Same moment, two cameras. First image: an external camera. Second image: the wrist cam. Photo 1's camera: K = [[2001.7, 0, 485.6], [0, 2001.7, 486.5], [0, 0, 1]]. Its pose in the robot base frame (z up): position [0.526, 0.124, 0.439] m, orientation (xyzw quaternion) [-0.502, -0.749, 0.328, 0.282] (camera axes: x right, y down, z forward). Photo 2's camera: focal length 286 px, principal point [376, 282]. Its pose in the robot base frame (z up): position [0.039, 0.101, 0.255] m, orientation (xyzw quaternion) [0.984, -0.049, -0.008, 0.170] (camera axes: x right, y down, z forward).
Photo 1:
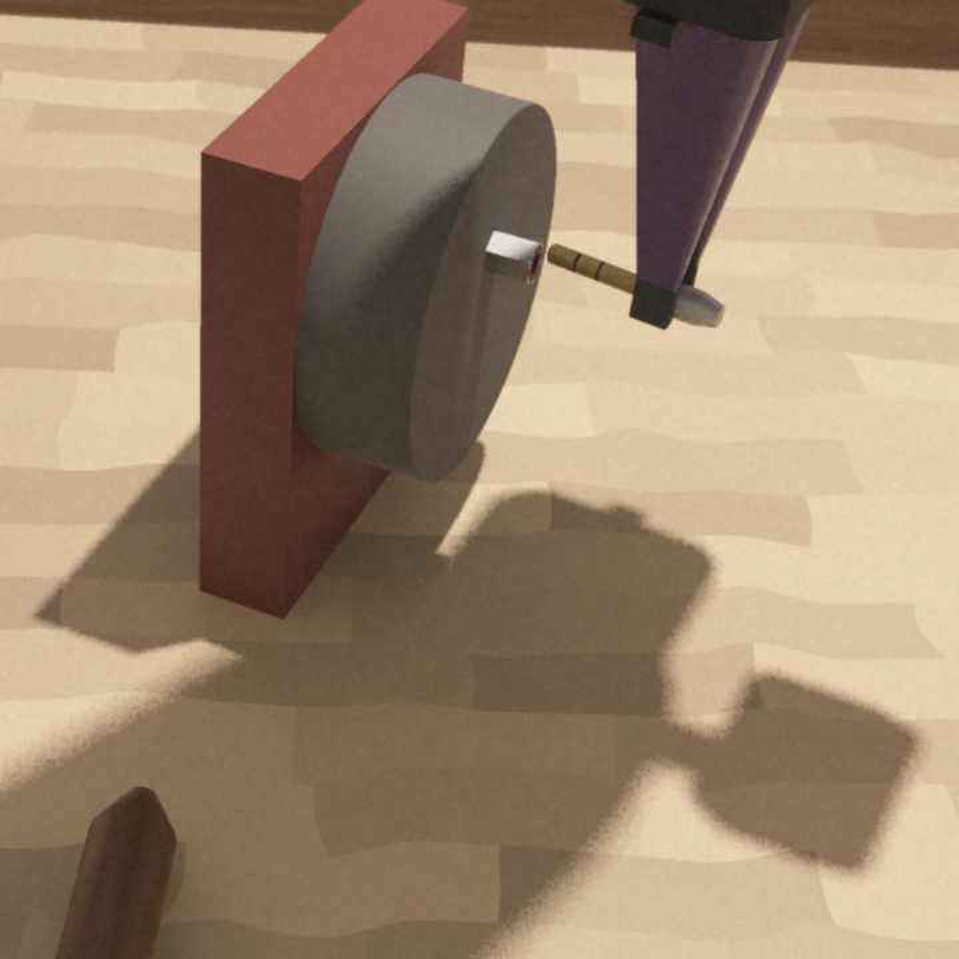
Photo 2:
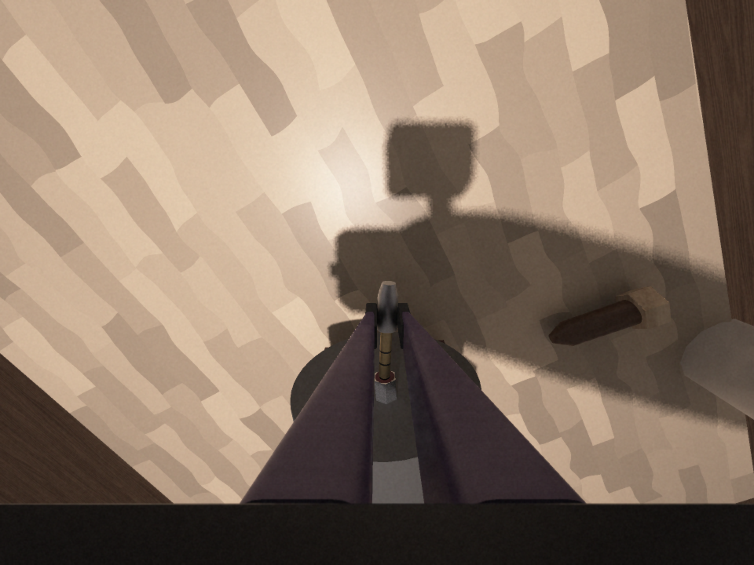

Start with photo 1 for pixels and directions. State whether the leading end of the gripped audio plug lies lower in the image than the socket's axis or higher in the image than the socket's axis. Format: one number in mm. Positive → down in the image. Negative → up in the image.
-4.4

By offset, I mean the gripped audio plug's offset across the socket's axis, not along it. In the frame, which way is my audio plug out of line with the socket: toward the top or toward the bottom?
top

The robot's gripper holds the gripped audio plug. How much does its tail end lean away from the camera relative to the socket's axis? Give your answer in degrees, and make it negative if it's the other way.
-4

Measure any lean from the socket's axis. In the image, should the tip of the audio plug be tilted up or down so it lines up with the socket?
down

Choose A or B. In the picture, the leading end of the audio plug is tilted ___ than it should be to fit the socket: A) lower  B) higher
B

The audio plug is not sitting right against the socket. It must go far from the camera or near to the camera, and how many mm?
Far from the camera, by 2.7 mm.

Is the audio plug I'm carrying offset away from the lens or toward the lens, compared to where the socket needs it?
It's offset toward the lens.
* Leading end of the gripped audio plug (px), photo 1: [549, 252]
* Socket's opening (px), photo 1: [535, 263]
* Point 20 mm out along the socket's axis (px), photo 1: [598, 281]
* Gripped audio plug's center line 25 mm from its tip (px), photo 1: [625, 280]
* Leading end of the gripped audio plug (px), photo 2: [384, 376]
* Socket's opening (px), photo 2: [384, 376]
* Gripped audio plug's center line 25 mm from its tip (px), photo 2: [386, 336]
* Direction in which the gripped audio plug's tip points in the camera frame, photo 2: [-0.03, 0.95, 0.31]
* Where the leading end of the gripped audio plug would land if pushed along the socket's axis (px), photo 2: [384, 382]
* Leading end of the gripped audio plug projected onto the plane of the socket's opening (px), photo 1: [537, 248]
